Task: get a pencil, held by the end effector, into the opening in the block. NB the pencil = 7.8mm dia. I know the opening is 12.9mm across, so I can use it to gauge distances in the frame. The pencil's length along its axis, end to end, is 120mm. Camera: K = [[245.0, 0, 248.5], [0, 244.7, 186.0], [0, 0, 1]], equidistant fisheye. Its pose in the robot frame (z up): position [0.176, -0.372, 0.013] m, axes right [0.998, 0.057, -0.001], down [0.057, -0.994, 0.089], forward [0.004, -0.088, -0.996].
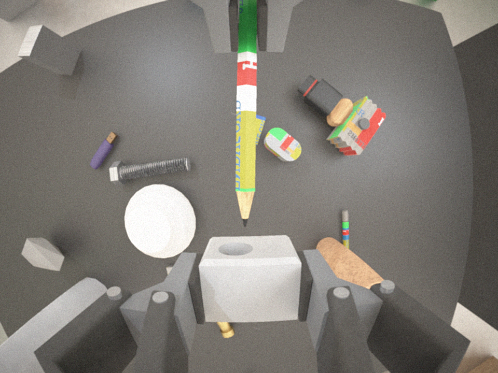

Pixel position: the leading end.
(244, 226)
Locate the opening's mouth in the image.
(235, 248)
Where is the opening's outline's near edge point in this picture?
(235, 255)
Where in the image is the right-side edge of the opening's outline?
(253, 248)
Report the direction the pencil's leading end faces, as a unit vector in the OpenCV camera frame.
[-0.01, 0.99, 0.13]
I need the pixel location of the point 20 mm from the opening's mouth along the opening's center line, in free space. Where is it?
(233, 195)
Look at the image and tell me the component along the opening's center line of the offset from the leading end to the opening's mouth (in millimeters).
7.4 mm
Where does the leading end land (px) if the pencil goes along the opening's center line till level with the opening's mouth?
(245, 245)
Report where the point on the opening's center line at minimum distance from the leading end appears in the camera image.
(234, 229)
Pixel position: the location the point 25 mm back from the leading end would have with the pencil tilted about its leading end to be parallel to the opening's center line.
(243, 158)
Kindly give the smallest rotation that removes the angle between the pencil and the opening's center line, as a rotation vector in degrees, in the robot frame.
[0, 0, 2]
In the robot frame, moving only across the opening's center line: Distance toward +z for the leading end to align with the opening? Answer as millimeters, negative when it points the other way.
3.2
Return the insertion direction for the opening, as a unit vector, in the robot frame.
[0.08, -1.00, -0.05]
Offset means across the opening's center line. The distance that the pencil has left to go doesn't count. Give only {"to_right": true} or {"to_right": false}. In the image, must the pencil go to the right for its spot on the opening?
{"to_right": false}
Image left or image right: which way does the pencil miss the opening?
Image right
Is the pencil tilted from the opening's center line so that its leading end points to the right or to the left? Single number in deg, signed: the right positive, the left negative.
-2
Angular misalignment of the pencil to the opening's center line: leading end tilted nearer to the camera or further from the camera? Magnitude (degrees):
0°
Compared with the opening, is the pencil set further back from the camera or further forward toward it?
Further back
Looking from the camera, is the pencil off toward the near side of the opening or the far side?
Far side
